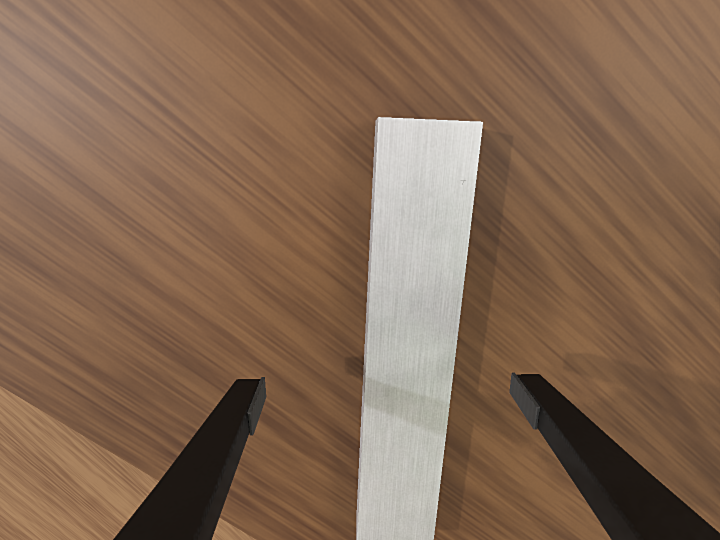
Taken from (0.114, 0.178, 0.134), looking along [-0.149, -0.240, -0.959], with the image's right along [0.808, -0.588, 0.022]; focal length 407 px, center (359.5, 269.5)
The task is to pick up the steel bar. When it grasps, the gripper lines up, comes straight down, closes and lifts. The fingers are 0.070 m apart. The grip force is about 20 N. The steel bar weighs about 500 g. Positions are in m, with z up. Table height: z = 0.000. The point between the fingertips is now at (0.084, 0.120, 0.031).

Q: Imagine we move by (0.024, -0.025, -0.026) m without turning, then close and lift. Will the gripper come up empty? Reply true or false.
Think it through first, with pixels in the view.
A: Open fingertips: (379, 358) and (576, 355)
Their height above the table: 0.005 m
Way in: a finger hits the steel bar at (379, 380).
Answer: true

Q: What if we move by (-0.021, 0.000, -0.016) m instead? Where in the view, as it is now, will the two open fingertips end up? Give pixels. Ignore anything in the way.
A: (225, 394) and (437, 390)
